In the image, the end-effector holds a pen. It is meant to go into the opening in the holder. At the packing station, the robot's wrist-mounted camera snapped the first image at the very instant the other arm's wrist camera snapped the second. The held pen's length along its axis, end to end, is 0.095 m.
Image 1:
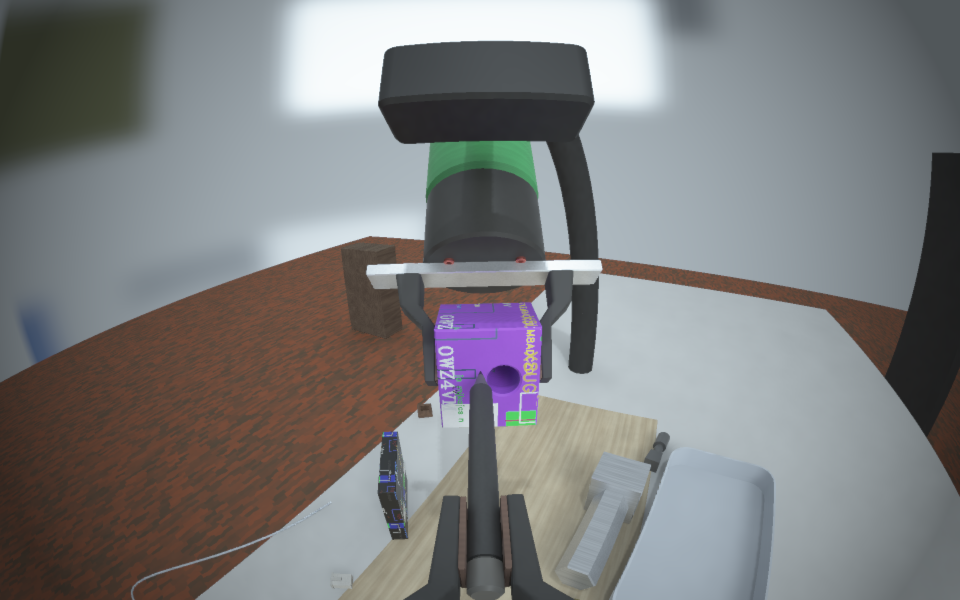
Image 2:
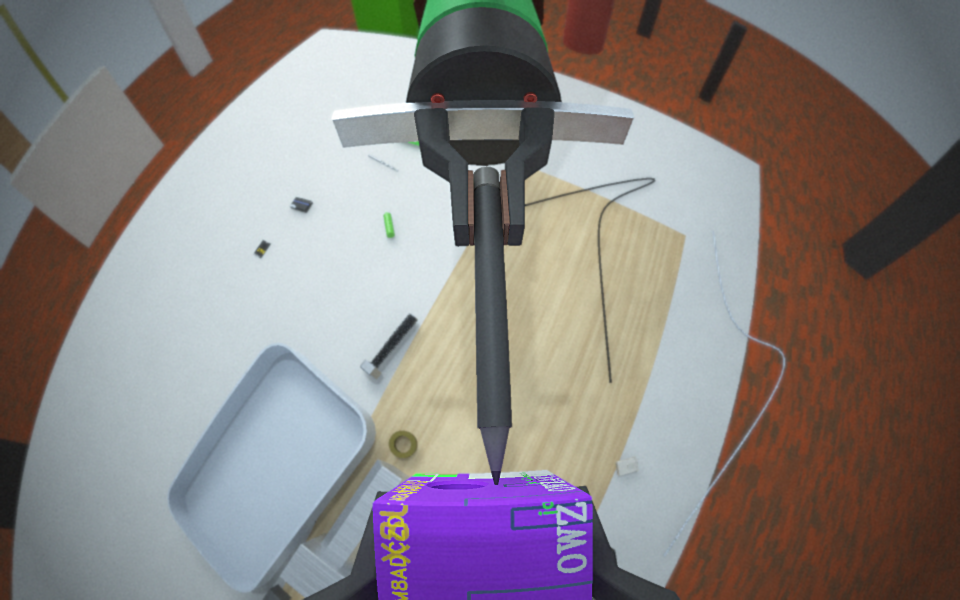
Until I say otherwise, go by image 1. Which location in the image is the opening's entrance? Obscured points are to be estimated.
x=503, y=380

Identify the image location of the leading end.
x=480, y=372

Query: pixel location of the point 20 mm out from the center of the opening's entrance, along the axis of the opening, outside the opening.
x=507, y=407

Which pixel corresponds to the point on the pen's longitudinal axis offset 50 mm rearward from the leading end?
x=482, y=460

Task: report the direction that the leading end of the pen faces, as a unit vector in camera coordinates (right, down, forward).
[-0.01, -0.37, 0.93]

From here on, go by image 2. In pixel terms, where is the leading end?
x=496, y=485

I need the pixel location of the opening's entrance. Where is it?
x=457, y=484

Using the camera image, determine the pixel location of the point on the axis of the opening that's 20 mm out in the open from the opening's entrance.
x=456, y=408

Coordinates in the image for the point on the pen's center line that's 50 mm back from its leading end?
x=490, y=294

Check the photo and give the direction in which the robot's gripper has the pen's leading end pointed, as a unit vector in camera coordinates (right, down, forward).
[0.02, 0.91, -0.40]

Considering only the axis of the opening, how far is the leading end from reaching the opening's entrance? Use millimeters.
0.4 mm

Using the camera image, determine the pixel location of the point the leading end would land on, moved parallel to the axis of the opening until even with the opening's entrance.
x=496, y=486

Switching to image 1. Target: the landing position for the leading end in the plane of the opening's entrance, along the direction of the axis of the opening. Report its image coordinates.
x=480, y=371

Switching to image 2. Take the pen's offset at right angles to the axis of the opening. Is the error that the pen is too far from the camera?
No

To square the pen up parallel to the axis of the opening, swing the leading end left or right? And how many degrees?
right, 0.5°

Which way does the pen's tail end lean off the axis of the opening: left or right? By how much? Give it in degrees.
right, 0.5°

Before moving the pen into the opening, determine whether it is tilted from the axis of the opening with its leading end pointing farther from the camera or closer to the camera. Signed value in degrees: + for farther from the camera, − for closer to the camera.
-4.1

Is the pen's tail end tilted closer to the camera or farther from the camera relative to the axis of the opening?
farther

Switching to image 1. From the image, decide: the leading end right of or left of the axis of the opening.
left
